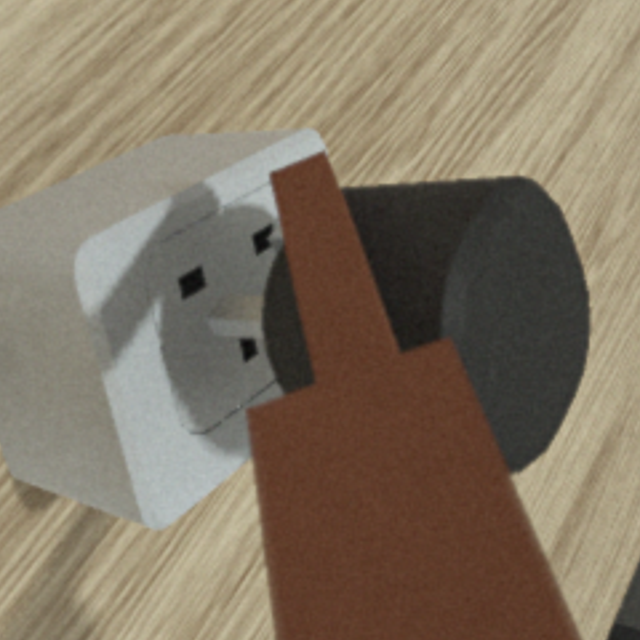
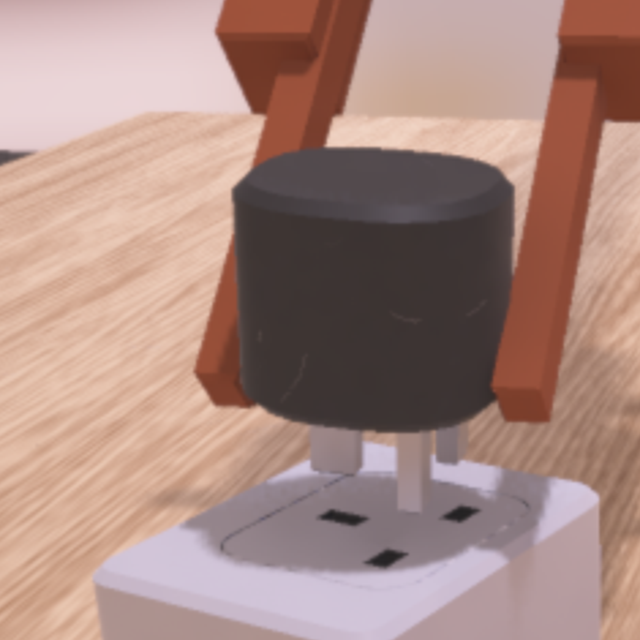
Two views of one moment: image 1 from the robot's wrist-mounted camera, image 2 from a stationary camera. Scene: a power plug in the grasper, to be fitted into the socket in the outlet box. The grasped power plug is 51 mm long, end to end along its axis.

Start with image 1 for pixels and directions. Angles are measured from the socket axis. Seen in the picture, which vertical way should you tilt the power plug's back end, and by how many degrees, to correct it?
Down, 3°
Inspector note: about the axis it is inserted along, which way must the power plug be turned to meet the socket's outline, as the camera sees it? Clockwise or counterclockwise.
clockwise
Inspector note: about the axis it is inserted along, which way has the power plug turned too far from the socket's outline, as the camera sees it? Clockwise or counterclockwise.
counterclockwise
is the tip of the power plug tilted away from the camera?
yes
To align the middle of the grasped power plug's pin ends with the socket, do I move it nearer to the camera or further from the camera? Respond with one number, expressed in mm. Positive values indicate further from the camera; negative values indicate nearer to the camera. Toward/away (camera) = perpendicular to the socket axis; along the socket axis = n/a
1
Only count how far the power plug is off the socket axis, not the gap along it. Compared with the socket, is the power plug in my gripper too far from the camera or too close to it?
It's too close to the camera.
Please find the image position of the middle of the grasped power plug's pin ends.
(270, 312)
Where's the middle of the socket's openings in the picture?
(239, 305)
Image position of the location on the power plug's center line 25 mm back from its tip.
(384, 318)
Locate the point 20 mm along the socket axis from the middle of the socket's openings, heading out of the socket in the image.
(324, 315)
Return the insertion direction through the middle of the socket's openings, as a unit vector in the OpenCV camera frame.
[-0.69, -0.09, 0.71]
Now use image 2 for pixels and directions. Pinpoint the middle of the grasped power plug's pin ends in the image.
(379, 475)
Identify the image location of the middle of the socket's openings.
(378, 525)
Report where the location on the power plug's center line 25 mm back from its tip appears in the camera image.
(377, 332)
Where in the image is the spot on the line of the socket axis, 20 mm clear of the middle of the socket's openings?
(370, 413)
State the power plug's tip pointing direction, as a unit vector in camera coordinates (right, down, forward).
[-0.04, 0.89, 0.45]
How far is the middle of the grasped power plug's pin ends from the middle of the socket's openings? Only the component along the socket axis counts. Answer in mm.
9 mm
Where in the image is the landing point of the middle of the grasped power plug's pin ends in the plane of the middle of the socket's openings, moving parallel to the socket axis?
(382, 522)
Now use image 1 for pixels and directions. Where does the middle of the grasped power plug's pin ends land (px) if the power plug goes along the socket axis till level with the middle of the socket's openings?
(235, 308)
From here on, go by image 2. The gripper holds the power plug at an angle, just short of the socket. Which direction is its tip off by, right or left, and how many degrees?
Left, 3 degrees
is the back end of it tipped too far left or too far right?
right
